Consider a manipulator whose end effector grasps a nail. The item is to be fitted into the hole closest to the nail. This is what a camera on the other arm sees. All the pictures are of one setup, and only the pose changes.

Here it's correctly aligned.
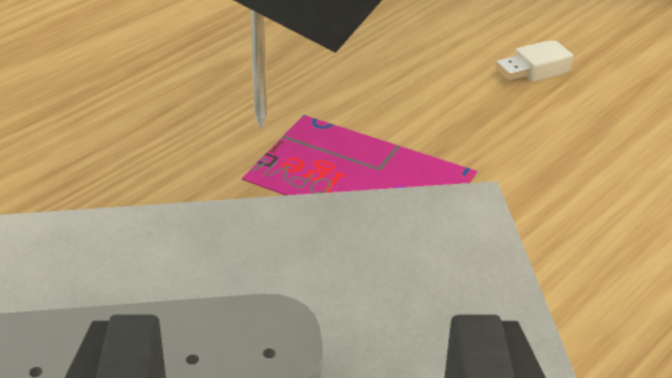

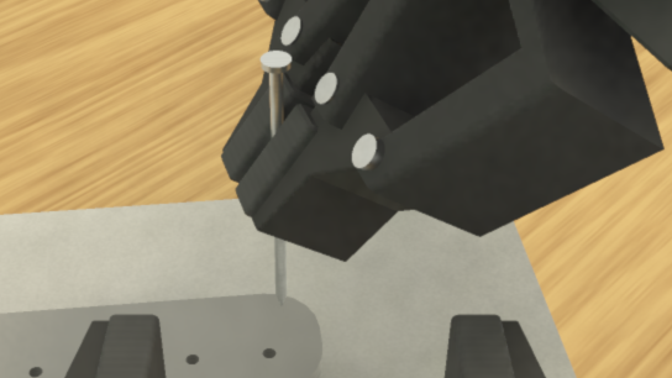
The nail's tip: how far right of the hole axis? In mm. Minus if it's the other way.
2.4
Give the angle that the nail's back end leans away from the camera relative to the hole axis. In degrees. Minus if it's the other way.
0
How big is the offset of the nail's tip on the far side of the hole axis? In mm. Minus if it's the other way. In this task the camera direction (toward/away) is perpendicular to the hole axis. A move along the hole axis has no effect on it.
0.6
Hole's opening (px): (269, 353)

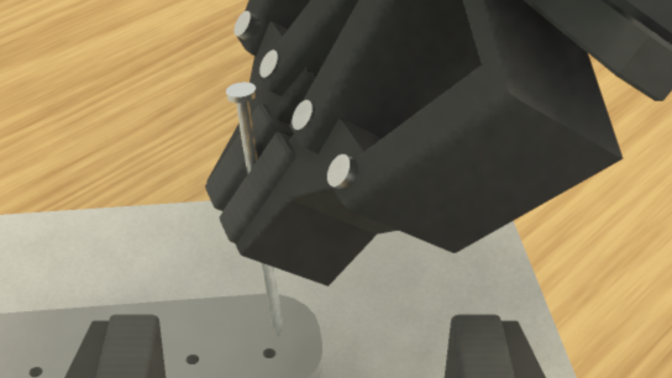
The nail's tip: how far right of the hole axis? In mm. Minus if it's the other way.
1.8
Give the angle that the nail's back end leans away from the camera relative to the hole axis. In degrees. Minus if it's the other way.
5
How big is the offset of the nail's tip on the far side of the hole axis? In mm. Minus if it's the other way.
-0.5
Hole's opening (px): (269, 353)

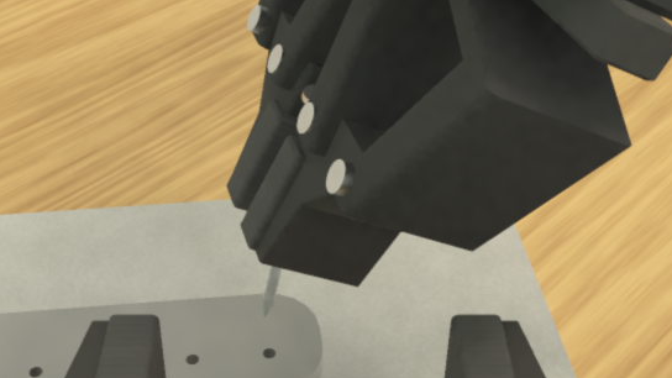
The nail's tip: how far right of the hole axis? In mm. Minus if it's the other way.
-0.6
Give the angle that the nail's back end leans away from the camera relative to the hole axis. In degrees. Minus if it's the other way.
-3
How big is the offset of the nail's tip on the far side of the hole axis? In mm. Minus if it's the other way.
2.7
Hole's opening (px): (269, 353)

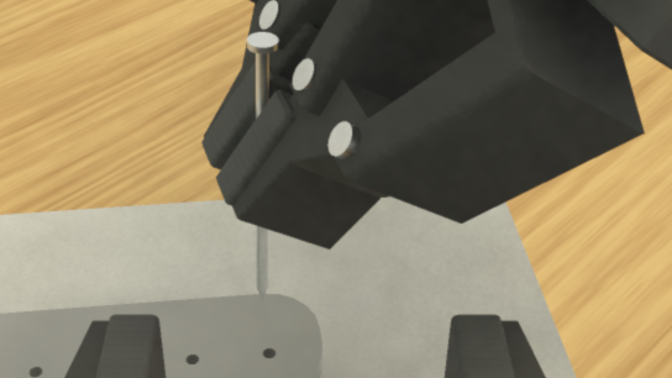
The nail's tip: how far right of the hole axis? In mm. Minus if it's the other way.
-0.9
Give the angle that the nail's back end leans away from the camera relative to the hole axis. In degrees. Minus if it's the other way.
2
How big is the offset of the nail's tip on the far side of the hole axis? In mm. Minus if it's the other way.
-0.3
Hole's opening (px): (269, 353)

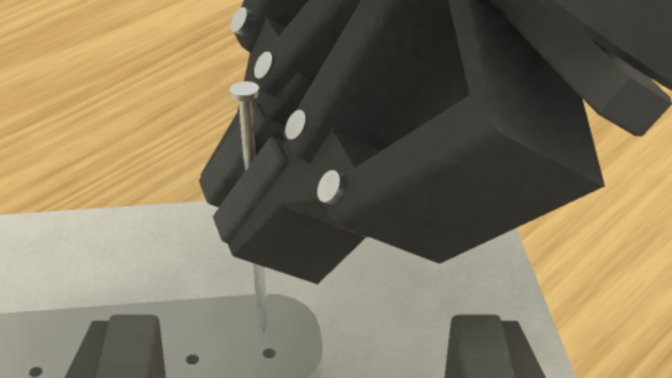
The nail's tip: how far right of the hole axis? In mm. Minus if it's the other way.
-0.8
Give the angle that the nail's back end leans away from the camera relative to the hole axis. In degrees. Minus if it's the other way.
6
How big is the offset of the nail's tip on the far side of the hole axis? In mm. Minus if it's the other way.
2.7
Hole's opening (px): (269, 353)
